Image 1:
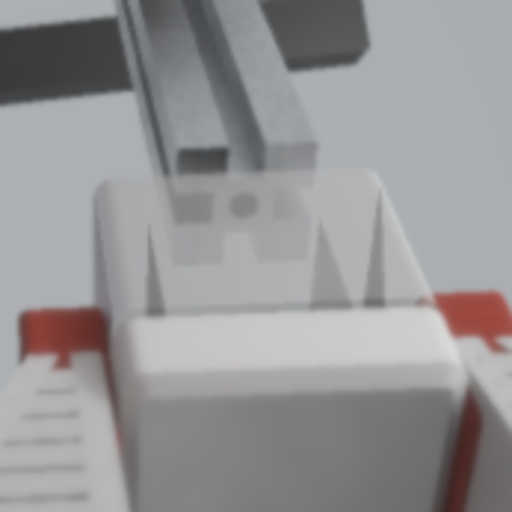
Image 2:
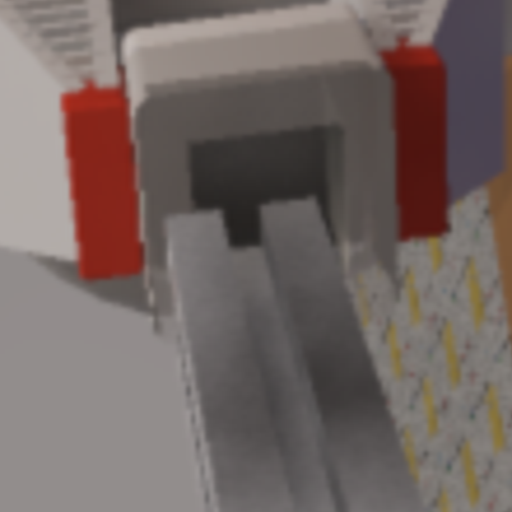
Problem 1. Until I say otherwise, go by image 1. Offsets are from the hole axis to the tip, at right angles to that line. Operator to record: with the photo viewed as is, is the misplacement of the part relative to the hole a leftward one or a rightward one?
Rightward

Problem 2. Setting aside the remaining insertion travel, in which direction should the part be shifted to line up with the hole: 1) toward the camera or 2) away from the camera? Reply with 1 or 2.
1

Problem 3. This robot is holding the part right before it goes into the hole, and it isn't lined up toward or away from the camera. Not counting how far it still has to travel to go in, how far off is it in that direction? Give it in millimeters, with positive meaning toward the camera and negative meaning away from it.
-2.4 mm
